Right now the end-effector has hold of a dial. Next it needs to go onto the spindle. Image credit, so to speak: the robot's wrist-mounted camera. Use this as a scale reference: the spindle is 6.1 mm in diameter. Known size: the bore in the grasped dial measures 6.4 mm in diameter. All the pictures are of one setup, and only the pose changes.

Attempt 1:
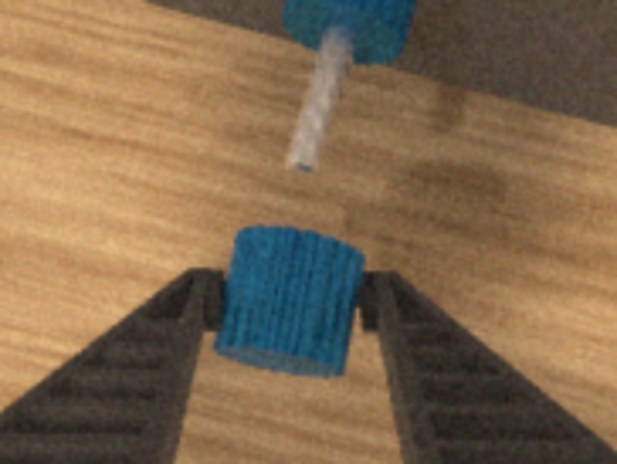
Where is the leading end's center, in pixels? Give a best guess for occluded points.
[300, 247]

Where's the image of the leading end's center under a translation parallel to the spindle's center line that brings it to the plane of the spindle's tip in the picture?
[320, 180]

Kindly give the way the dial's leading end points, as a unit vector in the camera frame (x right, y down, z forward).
[0.19, -0.96, 0.20]

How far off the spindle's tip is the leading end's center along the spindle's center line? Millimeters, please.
12.2 mm

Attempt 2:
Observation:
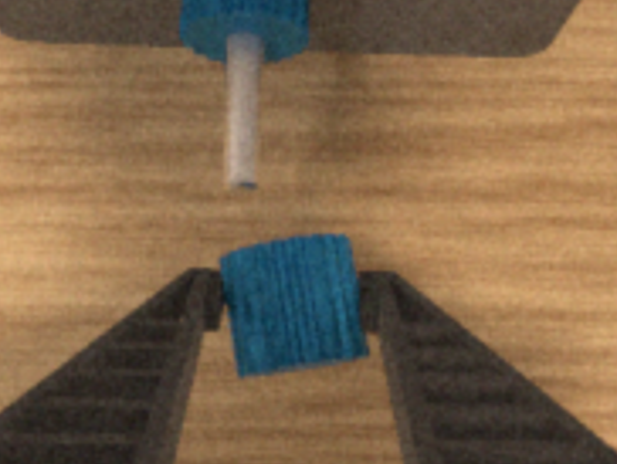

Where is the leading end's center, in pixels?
[284, 249]

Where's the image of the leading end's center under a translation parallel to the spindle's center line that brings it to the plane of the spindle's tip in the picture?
[285, 194]

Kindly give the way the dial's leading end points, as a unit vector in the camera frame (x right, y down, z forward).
[-0.16, -0.98, 0.10]

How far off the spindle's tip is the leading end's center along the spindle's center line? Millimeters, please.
9.4 mm

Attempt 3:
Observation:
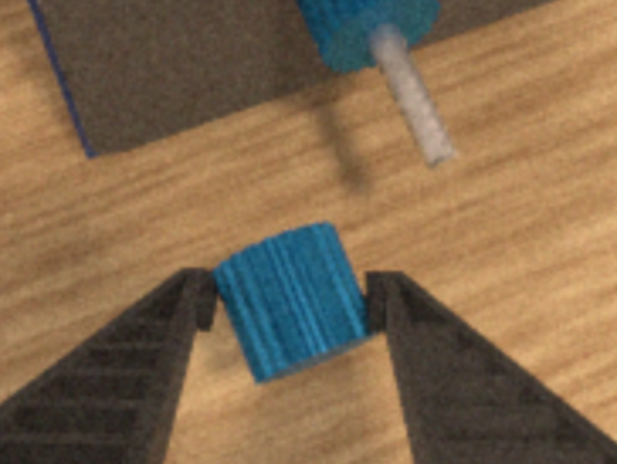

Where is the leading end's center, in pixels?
[272, 249]

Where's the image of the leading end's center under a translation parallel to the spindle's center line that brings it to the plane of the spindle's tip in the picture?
[268, 240]

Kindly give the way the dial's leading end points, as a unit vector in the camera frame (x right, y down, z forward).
[-0.38, -0.92, 0.13]

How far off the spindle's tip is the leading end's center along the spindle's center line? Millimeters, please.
1.7 mm
